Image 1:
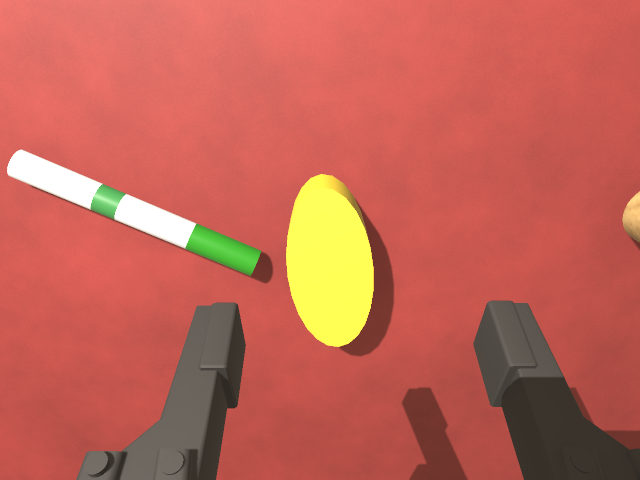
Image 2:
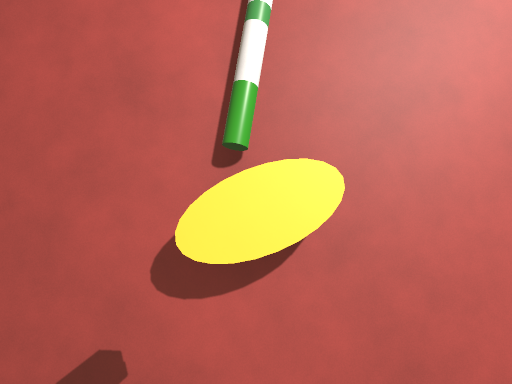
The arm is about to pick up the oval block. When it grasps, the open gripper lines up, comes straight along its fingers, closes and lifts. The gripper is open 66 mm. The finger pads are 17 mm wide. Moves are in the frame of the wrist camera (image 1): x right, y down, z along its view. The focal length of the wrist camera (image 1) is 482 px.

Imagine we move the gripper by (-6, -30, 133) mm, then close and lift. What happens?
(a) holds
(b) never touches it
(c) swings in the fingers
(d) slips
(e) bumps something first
a

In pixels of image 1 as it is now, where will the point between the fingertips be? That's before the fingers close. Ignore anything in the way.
(329, 228)

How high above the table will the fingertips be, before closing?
15 mm
